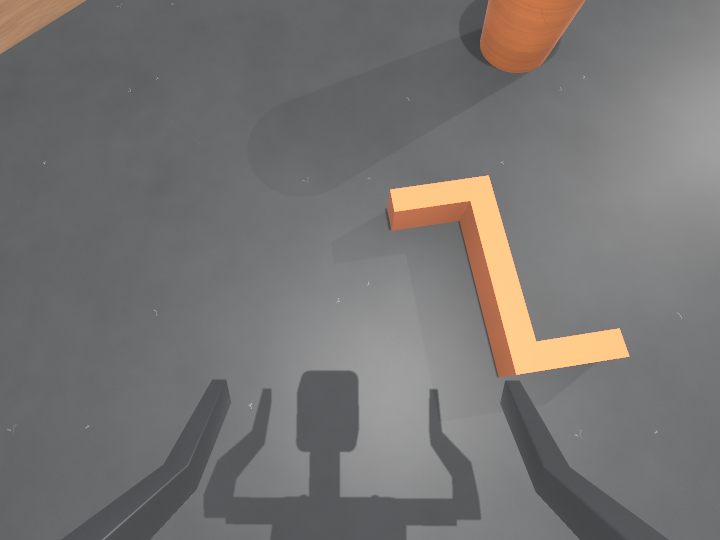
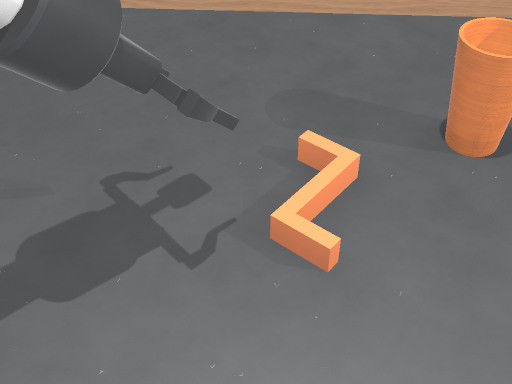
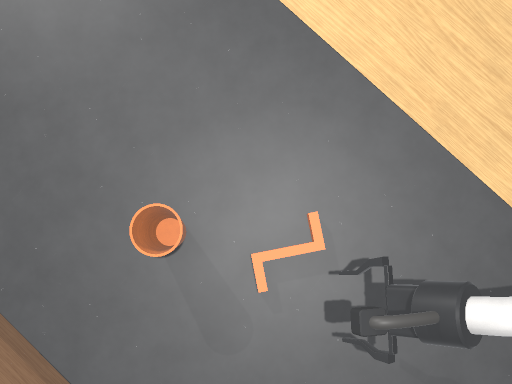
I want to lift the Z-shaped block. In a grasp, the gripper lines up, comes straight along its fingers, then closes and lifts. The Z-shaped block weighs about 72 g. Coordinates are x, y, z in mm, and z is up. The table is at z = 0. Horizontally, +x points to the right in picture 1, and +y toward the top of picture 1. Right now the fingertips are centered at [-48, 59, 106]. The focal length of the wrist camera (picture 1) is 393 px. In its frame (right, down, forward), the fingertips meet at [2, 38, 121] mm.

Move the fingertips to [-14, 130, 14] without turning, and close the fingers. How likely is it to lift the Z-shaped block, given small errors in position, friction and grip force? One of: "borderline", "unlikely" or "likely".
unlikely

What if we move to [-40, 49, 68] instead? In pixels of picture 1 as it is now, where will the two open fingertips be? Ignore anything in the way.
[279, 416] and [493, 417]

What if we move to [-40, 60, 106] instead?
[254, 387] and [527, 388]

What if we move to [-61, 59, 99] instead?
[195, 389] and [452, 390]

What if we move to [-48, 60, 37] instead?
[276, 390] and [454, 390]
